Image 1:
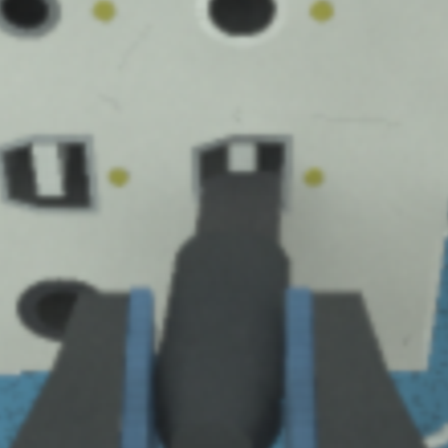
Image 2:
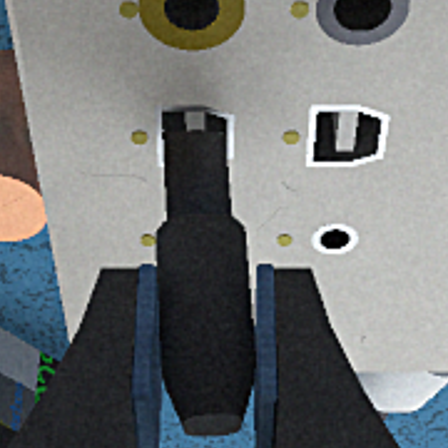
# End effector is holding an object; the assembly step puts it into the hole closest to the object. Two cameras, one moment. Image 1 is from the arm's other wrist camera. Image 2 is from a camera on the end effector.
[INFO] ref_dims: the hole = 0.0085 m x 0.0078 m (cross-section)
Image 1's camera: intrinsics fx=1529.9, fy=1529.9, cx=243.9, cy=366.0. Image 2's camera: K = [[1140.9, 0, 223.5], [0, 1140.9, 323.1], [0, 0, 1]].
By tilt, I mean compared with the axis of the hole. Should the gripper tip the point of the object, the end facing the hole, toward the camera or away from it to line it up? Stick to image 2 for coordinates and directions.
Away from it
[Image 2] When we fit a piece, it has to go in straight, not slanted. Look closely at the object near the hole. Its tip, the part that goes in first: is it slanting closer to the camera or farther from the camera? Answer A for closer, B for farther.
A
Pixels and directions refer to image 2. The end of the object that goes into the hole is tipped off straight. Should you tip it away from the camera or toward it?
away
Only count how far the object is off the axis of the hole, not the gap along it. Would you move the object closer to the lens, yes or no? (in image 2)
No
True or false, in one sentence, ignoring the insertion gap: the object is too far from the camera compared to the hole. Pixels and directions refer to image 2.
False, it is not too far from the camera.
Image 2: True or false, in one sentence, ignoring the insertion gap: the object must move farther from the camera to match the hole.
True, it must move farther from the camera.
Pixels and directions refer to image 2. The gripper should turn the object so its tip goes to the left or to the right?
So the tip goes to the right.
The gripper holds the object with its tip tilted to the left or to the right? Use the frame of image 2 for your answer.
The tip is tilted to the left.
